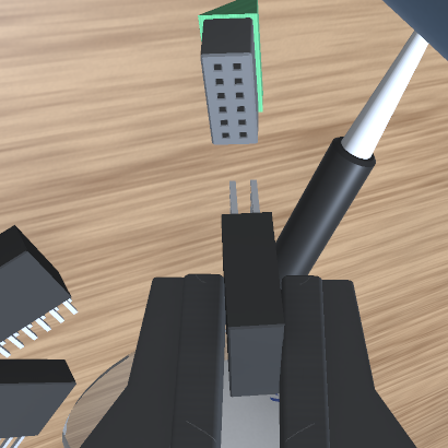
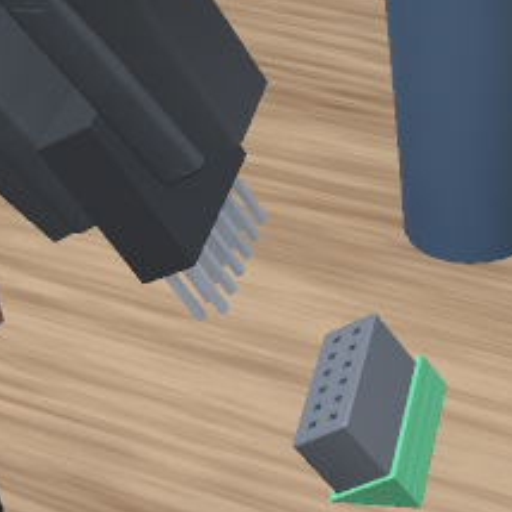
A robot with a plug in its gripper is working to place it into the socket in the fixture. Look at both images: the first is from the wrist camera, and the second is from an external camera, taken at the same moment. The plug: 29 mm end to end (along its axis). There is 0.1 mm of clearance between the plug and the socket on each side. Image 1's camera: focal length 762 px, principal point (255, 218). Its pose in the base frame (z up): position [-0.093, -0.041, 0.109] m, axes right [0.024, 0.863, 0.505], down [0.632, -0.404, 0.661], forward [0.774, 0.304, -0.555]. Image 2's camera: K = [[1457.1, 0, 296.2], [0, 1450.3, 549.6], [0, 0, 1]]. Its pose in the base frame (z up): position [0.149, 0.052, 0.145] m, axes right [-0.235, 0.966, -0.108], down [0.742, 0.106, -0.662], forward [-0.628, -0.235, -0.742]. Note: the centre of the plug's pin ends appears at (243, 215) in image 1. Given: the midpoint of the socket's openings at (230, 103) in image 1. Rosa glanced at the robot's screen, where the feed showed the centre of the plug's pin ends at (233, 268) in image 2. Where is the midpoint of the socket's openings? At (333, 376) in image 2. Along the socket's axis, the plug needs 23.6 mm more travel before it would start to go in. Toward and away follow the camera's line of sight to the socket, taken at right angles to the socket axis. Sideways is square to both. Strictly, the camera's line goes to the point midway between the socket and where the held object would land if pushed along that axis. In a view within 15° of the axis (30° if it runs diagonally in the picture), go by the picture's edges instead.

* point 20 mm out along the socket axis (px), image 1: (226, 182)
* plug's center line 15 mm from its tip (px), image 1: (249, 286)
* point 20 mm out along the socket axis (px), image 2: (244, 273)
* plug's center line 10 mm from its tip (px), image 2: (188, 207)
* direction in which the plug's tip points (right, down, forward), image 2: [0.52, 0.63, 0.57]
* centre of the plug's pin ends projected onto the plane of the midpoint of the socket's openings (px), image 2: (342, 392)
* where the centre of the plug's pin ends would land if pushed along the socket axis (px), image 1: (245, 120)
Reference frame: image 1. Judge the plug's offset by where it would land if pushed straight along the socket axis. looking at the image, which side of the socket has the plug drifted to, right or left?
right
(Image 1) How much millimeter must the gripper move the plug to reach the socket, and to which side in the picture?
3 mm to the left
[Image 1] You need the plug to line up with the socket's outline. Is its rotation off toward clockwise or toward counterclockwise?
It's off toward clockwise.
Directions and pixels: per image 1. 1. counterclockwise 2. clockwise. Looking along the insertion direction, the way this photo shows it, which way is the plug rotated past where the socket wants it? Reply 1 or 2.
2
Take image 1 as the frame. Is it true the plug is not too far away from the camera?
No
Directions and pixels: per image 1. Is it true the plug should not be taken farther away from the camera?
Yes
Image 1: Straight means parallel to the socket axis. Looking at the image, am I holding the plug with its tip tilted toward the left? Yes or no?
Yes
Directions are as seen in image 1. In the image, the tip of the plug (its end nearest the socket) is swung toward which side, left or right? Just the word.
left
